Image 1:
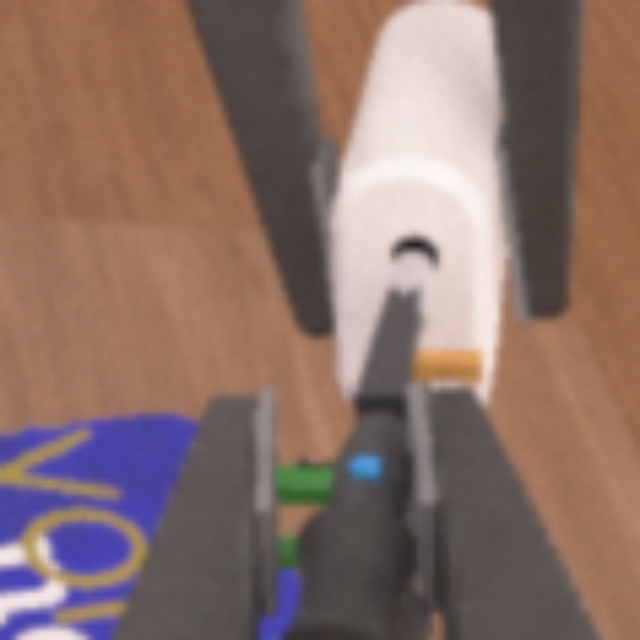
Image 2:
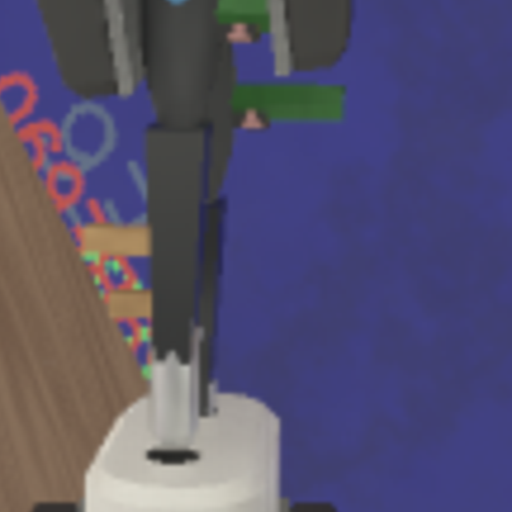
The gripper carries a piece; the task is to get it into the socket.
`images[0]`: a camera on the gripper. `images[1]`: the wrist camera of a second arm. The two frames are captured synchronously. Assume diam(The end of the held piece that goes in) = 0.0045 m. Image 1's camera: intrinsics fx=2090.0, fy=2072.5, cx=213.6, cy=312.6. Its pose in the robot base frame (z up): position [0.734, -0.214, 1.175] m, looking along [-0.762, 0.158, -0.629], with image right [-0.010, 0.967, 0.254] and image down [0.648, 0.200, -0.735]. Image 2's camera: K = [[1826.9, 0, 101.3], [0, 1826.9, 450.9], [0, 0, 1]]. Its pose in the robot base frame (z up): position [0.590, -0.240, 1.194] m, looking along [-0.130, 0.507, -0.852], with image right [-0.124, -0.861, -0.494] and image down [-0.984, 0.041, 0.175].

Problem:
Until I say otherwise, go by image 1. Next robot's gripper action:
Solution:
It's lined up and straight, so guide it straight in.
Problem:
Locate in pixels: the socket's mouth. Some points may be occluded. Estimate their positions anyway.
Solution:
[415, 256]
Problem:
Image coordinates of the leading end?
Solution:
[413, 265]
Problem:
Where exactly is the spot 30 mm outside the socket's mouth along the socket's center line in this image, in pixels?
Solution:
[382, 425]
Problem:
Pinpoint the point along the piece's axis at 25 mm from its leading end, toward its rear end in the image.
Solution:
[386, 404]
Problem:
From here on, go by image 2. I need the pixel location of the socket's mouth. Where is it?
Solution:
[172, 455]
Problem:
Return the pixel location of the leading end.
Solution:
[173, 440]
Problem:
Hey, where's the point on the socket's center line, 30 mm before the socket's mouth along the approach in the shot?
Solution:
[178, 122]
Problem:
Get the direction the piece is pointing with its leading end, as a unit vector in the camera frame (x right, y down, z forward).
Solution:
[-0.01, 0.96, 0.30]
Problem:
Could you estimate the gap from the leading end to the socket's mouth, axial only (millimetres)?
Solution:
1
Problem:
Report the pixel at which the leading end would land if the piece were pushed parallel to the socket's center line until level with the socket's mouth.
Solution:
[173, 454]
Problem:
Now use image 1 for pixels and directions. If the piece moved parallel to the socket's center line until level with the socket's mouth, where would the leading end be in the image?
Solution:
[414, 258]
